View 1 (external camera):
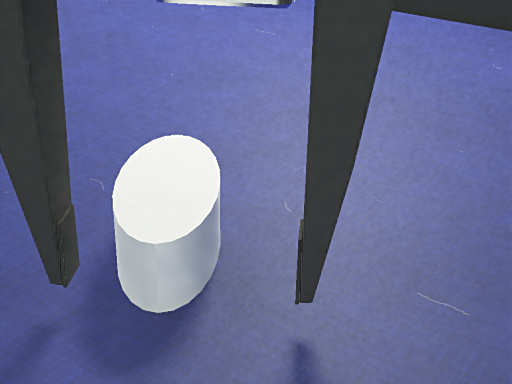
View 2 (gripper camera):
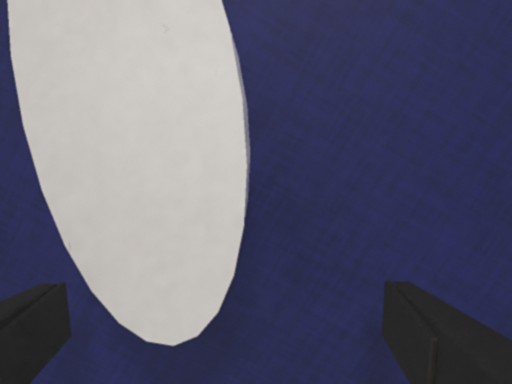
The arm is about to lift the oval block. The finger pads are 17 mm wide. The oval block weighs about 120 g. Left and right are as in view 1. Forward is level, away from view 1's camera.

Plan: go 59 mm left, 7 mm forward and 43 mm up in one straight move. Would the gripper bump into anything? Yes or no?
No
